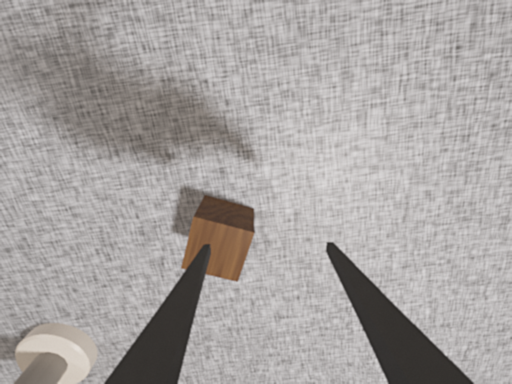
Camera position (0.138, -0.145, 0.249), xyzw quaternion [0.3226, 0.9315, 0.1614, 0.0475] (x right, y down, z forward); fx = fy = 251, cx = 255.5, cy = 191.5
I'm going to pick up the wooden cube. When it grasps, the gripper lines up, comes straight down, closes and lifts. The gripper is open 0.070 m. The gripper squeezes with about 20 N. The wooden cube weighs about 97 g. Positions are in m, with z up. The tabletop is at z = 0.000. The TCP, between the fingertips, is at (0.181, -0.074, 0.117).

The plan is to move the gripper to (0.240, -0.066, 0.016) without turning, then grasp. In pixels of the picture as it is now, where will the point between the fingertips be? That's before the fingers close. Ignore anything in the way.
(221, 231)

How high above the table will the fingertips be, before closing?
0.016 m

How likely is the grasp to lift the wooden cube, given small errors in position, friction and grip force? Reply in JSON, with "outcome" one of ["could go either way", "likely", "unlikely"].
{"outcome": "likely"}
